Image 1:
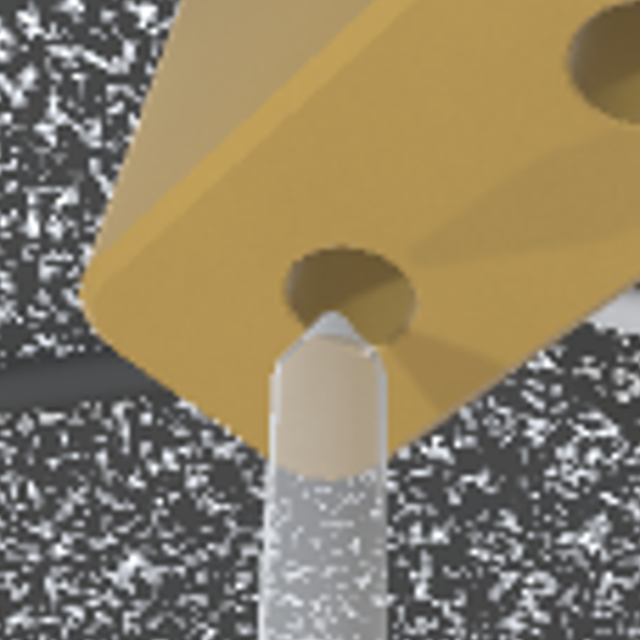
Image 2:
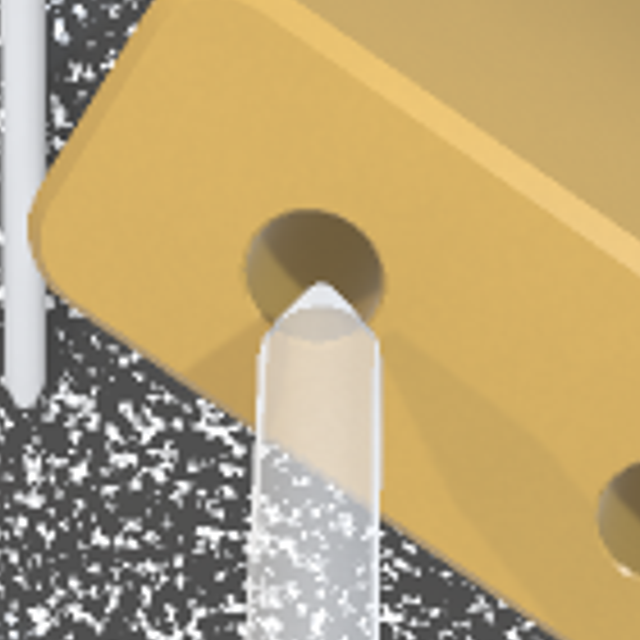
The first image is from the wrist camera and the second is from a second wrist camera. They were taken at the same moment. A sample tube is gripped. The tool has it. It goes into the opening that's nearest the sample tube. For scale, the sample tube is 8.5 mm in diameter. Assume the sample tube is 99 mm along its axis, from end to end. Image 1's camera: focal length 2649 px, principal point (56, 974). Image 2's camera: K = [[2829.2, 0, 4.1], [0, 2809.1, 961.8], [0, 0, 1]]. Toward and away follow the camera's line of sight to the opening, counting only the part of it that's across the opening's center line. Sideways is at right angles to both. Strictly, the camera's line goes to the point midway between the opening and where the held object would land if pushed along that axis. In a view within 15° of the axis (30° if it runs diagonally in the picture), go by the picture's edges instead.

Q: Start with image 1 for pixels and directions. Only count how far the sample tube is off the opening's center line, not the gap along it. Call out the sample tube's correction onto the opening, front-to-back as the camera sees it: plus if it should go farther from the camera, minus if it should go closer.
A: +2 mm
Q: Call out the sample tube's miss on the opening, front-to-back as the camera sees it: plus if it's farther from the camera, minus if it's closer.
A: -2 mm
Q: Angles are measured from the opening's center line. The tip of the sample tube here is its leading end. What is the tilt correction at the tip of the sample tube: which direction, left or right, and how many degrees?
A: Right, 8°
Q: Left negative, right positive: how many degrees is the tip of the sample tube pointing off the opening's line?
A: -8°
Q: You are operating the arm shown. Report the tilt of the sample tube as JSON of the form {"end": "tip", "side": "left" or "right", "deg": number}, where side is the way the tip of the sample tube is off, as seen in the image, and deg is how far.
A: {"end": "tip", "side": "left", "deg": 8}
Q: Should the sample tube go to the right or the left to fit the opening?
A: It should go to the right.
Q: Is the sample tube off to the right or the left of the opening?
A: It's off to the left.
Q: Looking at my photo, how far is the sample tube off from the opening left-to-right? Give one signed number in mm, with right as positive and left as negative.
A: -1 mm
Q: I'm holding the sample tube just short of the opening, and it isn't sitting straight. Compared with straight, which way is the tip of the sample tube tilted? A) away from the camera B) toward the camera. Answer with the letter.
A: A
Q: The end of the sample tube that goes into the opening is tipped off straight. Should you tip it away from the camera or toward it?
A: toward
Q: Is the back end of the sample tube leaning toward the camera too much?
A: Yes
